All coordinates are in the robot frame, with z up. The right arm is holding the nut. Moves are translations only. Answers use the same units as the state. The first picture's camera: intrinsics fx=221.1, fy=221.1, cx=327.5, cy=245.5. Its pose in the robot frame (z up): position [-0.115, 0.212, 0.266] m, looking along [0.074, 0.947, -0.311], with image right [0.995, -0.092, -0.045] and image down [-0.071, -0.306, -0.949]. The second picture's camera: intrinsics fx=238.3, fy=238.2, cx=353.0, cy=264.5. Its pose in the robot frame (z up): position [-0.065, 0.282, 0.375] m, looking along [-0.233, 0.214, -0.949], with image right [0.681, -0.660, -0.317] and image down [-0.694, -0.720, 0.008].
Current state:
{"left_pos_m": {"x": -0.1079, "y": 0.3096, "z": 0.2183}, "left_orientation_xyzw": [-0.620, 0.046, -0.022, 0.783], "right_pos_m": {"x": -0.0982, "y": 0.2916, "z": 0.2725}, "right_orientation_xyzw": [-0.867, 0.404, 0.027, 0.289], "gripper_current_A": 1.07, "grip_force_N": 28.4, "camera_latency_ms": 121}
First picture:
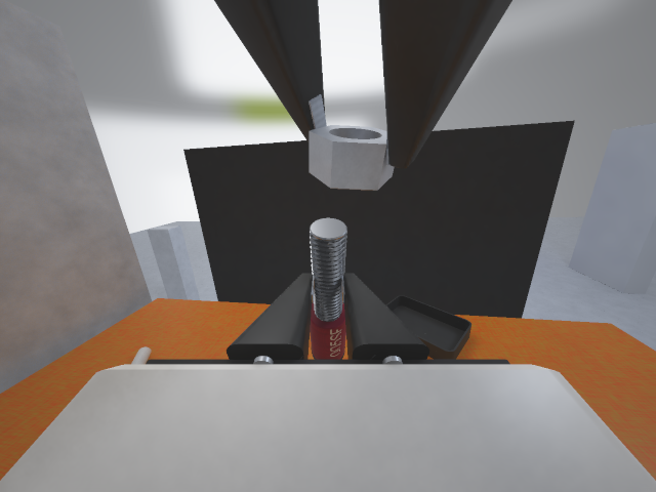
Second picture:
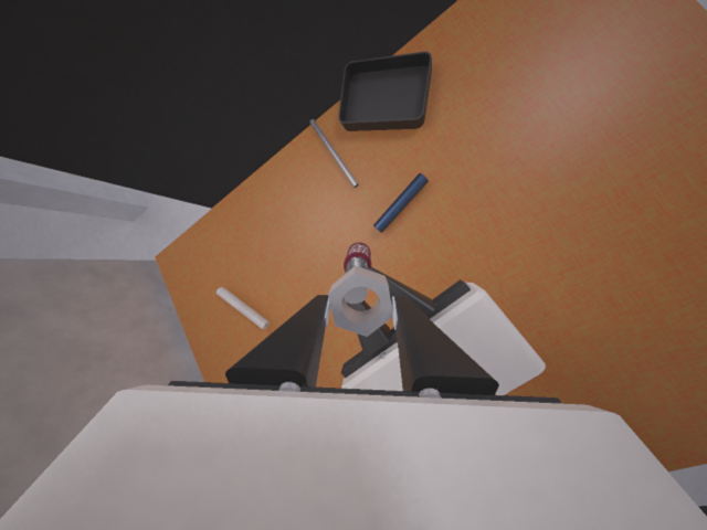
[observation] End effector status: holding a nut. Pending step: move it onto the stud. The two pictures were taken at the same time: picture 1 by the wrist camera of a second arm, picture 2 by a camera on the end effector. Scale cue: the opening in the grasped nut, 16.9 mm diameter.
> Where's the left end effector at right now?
{"x": -0.1079, "y": 0.3096, "z": 0.2183}

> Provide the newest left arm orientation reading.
[-0.620, 0.046, -0.022, 0.783]

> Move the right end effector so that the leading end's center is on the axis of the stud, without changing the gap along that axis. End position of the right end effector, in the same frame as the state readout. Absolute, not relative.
{"x": -0.1064, "y": 0.2902, "z": 0.2720}

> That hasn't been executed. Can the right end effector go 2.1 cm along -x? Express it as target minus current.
{"x": -0.0210, "y": 0.0000, "z": 0.0000}
